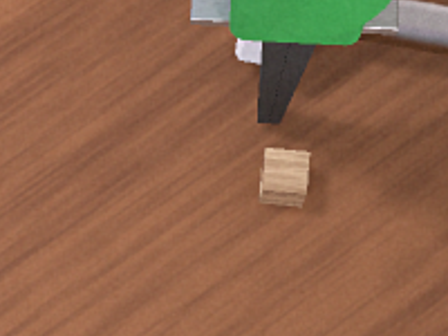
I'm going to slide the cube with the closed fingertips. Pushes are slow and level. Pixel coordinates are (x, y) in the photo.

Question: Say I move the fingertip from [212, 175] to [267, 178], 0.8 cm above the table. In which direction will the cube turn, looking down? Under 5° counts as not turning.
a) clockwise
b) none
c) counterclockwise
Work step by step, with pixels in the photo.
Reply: In the photo, it goes mostly right.
The center of mass is at [283, 177].
The push's line passes through the center of mass.
Pushing right, through the center of mass, slides it with almost no turn.
Answer: b
